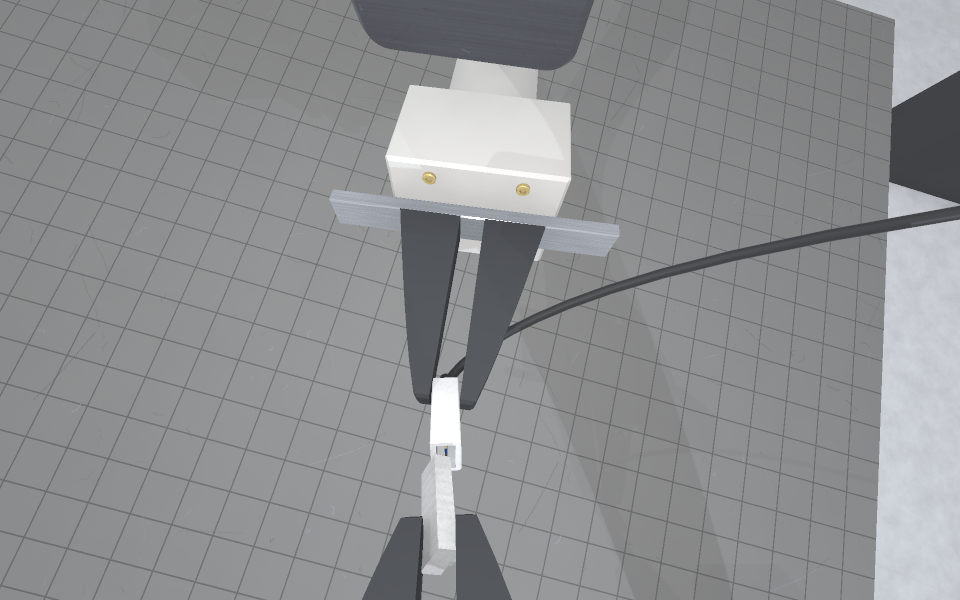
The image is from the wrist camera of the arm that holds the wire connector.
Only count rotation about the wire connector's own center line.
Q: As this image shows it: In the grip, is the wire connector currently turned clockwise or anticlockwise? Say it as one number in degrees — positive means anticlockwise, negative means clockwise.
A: -25
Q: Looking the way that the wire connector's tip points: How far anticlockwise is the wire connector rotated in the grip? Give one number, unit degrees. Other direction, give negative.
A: -25
